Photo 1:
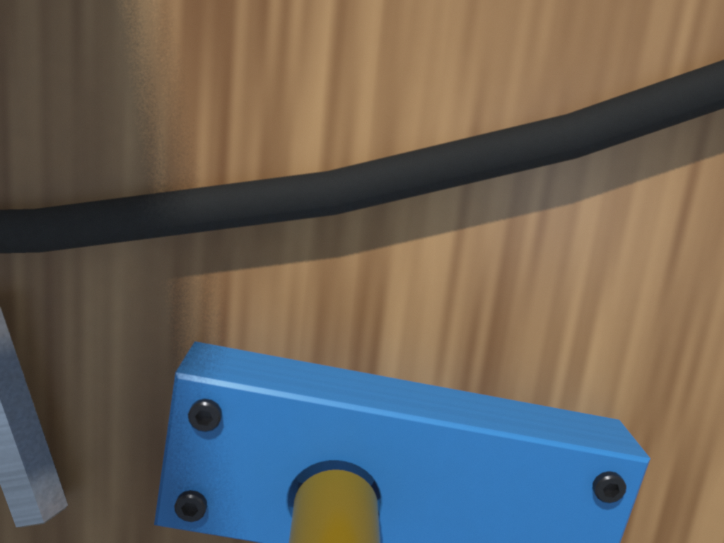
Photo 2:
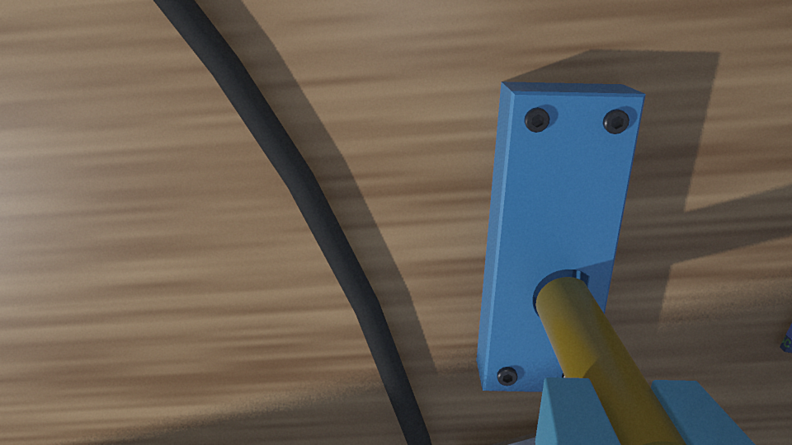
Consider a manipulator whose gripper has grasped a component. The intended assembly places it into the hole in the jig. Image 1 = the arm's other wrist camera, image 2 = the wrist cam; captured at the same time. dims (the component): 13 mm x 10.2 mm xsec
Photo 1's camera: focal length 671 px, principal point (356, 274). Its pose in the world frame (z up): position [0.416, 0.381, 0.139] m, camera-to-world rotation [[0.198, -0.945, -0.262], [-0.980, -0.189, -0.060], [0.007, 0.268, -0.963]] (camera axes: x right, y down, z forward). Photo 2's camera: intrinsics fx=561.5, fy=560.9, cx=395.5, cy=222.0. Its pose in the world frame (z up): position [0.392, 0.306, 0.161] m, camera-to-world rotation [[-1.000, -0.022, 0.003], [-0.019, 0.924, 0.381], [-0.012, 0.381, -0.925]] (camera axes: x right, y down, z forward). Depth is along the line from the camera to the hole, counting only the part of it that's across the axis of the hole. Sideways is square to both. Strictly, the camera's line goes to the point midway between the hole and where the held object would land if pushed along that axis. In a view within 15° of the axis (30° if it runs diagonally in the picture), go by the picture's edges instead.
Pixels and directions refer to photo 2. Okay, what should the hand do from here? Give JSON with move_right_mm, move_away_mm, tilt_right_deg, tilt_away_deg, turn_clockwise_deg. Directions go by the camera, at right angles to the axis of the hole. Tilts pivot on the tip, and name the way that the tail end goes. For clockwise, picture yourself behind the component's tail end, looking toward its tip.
{"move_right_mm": 0.6, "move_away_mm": 0.5, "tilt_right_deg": 0, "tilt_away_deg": 0, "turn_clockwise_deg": 0}
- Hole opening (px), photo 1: (334, 502)
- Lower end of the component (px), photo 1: (335, 506)
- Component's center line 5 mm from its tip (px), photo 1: (335, 527)
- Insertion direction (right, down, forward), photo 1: [-0.01, -0.27, 0.96]
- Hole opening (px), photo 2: (565, 298)
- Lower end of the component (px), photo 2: (564, 302)
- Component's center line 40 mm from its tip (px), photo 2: (630, 427)
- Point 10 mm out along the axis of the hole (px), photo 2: (577, 321)
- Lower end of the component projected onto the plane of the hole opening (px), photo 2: (562, 297)
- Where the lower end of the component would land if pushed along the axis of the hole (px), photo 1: (336, 498)
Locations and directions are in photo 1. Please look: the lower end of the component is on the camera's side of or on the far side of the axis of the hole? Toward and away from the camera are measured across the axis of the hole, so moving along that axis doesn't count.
Camera's side
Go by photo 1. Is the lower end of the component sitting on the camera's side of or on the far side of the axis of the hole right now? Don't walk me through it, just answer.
Camera's side
